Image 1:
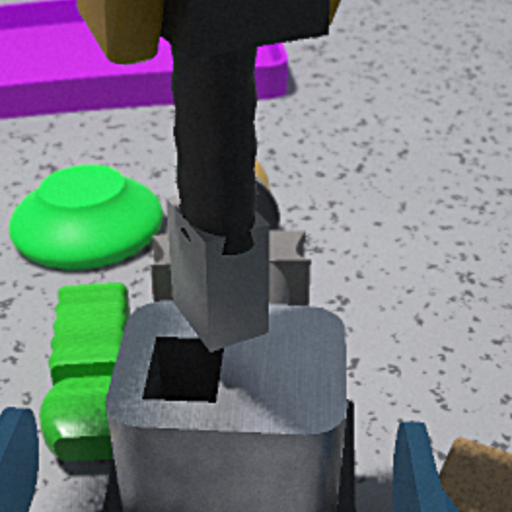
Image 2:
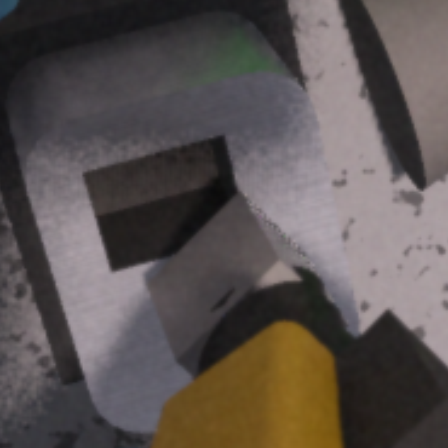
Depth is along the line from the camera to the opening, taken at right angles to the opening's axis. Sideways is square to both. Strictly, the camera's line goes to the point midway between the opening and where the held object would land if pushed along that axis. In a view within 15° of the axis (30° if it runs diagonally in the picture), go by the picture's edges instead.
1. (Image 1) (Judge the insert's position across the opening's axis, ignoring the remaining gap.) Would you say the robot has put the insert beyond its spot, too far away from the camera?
Yes
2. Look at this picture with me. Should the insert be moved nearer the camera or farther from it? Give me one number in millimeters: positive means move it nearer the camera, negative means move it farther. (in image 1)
+3 mm
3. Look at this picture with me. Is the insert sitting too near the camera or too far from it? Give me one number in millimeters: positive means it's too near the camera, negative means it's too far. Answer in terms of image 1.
-3 mm
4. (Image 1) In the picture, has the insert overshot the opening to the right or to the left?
It has overshot to the right.
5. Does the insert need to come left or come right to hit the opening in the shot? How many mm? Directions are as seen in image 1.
Left, 6 mm
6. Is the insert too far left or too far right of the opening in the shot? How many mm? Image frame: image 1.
Right, 6 mm
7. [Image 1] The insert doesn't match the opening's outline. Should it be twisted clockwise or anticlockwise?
clockwise
